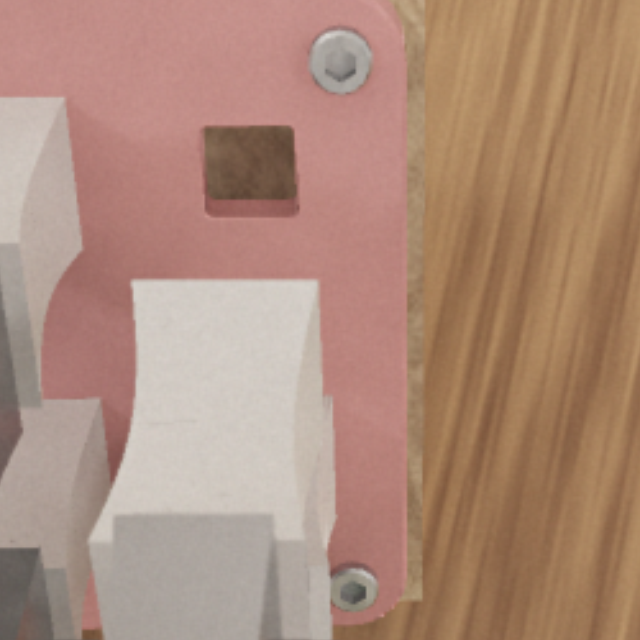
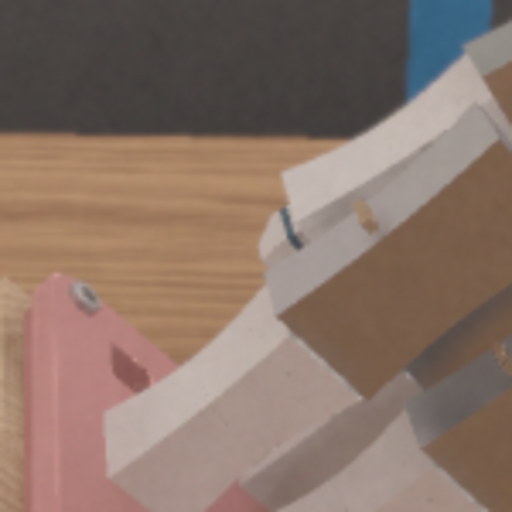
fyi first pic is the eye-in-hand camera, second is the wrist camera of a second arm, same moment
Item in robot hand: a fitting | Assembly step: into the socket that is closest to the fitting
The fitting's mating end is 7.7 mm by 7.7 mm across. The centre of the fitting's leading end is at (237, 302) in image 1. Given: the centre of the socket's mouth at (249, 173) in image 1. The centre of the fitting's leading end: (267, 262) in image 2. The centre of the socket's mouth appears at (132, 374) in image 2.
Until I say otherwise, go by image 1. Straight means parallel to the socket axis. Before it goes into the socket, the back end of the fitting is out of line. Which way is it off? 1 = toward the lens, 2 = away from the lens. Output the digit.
2
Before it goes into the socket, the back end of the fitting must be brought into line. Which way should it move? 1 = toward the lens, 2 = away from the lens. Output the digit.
1
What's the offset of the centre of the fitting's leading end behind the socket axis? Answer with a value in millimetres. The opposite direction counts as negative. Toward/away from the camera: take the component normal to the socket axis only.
-0.1
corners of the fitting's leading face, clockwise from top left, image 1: (209, 279), (261, 279), (264, 324), (213, 324)
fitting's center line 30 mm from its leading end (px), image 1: (211, 557)
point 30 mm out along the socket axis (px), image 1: (232, 333)
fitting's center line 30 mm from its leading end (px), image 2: (461, 140)
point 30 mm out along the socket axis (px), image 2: (296, 241)
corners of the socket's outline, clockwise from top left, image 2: (110, 341), (150, 374), (154, 407), (113, 374)
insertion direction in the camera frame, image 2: [-0.75, 0.59, 0.29]
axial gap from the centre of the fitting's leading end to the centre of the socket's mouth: 25.1 mm
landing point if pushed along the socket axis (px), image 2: (131, 373)
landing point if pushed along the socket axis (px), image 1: (250, 172)
